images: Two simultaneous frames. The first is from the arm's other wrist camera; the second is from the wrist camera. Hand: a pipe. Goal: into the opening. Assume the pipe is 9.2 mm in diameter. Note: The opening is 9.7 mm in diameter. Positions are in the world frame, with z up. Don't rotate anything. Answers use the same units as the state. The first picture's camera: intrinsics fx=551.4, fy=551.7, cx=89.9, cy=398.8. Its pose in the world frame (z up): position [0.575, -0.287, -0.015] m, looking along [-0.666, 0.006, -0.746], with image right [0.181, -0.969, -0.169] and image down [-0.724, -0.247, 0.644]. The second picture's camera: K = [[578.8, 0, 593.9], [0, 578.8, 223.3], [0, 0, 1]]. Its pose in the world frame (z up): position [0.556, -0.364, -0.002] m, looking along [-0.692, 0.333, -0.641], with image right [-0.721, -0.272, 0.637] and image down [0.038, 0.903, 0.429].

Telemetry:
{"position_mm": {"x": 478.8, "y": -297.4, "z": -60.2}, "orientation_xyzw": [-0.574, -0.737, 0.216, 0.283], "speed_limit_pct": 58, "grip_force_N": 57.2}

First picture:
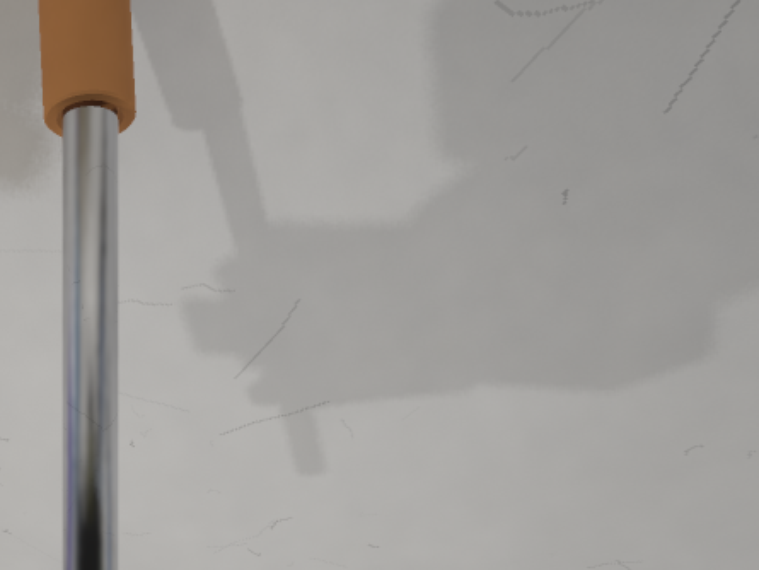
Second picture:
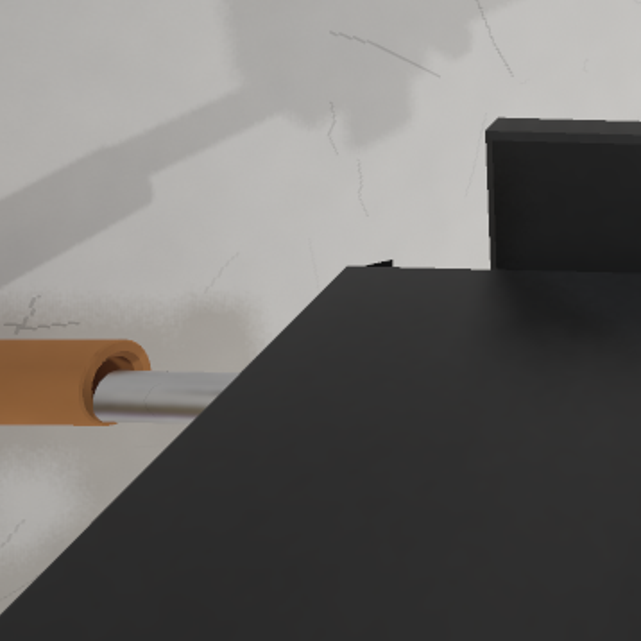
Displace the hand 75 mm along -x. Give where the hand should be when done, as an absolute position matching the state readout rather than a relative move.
{"x": 403.8, "y": -297.4, "z": -60.2}
